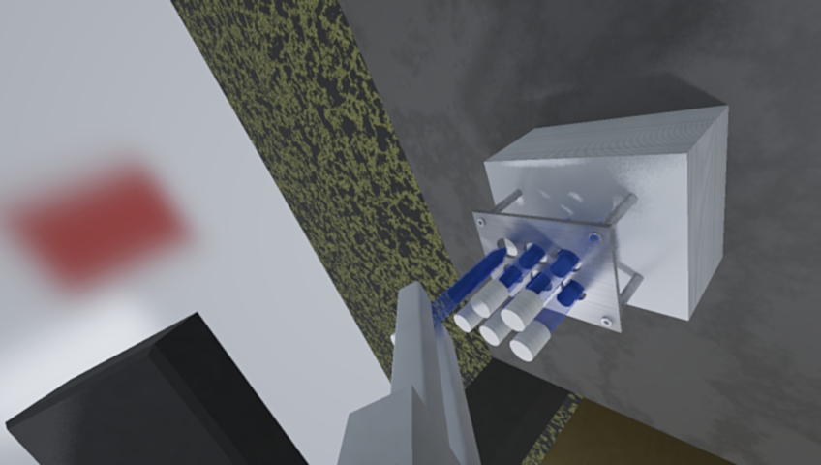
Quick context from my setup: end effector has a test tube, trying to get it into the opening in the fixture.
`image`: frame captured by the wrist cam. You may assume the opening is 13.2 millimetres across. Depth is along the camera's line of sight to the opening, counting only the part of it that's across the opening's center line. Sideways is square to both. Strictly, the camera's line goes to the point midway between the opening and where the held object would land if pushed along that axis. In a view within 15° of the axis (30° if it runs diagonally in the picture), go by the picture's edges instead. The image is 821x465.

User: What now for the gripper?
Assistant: It's lined up and straight, so slide it straight in.
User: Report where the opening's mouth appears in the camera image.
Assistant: (506, 248)
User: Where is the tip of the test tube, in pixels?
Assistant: (506, 248)
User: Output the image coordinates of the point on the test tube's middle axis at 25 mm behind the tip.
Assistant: (478, 273)
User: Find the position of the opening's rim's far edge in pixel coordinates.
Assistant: (501, 253)
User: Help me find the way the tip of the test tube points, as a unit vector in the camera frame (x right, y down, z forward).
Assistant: [0.72, -0.50, 0.49]
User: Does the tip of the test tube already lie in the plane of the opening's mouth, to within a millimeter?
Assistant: Yes
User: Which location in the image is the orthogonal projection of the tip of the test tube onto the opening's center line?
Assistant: (506, 248)
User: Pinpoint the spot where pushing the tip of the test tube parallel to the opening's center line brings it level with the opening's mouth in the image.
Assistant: (506, 248)
